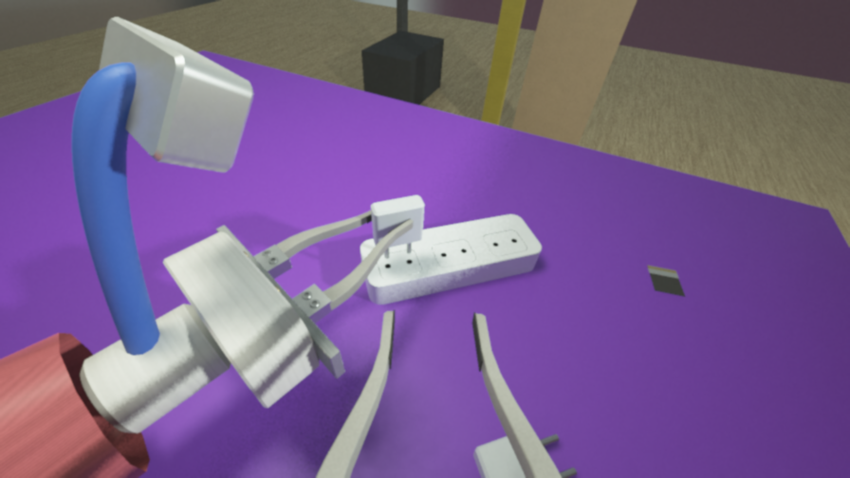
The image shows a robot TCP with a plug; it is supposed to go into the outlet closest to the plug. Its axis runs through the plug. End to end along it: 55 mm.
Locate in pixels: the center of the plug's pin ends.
(398, 254)

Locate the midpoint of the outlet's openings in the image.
(398, 263)

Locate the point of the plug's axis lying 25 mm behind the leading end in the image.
(397, 233)

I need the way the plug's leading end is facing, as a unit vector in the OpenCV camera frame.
[-0.04, 0.71, 0.70]

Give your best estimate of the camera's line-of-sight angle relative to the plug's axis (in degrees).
42 degrees

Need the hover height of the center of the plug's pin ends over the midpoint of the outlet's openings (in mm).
12.0 mm

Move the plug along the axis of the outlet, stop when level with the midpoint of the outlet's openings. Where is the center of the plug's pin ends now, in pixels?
(398, 264)

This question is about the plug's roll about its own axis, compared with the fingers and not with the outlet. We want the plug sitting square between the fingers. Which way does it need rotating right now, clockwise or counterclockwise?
It needs rotating counterclockwise, by 27°.

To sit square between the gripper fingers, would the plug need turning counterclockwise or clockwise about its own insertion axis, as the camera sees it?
Counterclockwise

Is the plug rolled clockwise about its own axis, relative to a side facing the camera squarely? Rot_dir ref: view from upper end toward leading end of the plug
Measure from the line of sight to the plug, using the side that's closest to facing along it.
no

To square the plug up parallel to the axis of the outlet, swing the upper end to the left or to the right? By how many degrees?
0 degrees
